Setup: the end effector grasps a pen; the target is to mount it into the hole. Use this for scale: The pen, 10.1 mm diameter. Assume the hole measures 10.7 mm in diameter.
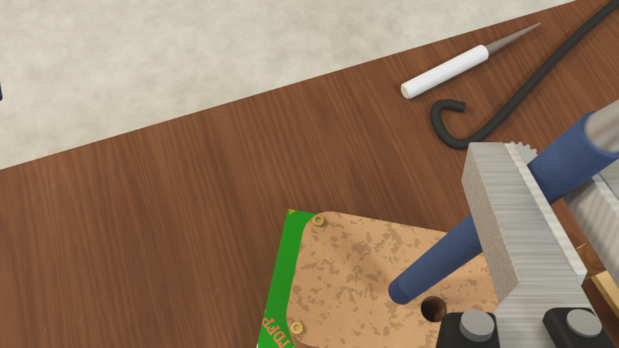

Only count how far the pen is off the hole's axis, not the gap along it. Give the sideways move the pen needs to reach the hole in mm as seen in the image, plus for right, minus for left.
+15 mm
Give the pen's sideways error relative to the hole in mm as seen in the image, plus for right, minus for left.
-15 mm
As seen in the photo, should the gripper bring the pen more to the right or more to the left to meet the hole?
It should bring it more to the right.
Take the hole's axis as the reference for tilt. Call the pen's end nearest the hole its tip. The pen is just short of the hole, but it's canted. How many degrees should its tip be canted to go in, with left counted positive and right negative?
-9.7°
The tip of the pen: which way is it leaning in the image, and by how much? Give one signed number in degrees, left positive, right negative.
9.7°
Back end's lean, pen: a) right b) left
a
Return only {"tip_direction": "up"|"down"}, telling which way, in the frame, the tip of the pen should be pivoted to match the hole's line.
{"tip_direction": "up"}
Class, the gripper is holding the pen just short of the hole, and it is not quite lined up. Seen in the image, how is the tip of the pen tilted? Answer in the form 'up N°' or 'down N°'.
down 3.0°
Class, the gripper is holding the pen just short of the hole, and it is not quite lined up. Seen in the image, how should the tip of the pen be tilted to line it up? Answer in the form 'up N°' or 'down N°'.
up 3.0°
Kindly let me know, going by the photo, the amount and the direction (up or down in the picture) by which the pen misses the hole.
Up, 5 mm
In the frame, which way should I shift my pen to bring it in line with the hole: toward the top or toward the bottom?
bottom
